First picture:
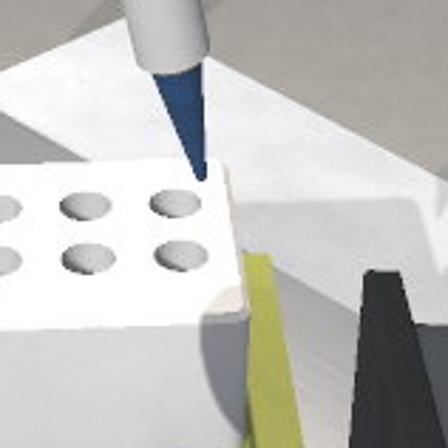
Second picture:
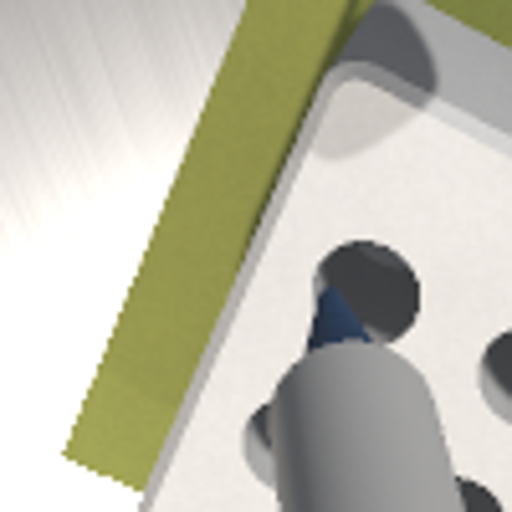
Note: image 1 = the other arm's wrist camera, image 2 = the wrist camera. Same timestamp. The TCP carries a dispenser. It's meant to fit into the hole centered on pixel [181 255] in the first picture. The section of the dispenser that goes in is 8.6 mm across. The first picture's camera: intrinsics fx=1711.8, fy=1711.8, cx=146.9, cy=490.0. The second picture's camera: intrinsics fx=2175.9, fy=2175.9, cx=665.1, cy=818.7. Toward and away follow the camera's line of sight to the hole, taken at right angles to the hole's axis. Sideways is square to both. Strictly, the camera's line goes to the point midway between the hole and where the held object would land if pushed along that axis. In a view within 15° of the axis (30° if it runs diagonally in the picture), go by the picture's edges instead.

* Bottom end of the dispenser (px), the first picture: (201, 178)
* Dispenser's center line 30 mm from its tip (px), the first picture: (165, 20)
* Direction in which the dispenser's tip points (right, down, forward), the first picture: [0.20, 0.67, 0.72]
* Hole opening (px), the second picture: (366, 294)
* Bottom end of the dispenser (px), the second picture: (329, 297)
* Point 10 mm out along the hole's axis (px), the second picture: (350, 332)
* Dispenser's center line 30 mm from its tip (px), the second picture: (359, 454)
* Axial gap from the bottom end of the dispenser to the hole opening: 19 mm
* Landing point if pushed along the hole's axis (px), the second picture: (360, 229)
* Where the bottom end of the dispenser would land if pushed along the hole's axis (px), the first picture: (199, 272)

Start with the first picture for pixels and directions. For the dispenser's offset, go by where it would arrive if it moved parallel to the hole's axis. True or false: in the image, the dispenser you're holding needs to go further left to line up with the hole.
True

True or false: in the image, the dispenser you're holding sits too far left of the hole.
False

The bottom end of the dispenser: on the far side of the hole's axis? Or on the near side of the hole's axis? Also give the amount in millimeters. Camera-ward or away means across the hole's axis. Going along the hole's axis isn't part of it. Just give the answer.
Near side, 5 mm

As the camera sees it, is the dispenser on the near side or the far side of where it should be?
the near side

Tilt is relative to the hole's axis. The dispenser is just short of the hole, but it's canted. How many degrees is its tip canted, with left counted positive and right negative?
-11.5°

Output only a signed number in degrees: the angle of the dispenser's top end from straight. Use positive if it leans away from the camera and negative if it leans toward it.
-4.2

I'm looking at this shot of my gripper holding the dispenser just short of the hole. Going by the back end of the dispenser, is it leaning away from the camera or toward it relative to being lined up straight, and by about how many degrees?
Toward the camera, 4.2°
